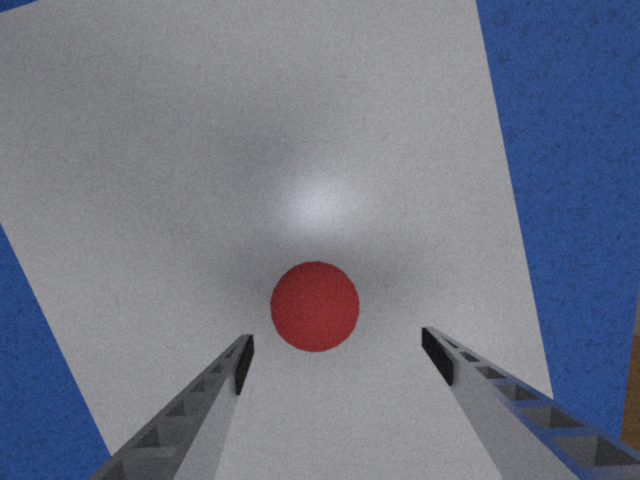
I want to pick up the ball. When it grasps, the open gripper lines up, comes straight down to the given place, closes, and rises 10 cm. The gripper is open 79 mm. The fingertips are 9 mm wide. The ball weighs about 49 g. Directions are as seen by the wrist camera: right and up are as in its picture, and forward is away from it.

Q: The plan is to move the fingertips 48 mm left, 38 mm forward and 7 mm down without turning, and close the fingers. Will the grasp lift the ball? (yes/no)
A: no
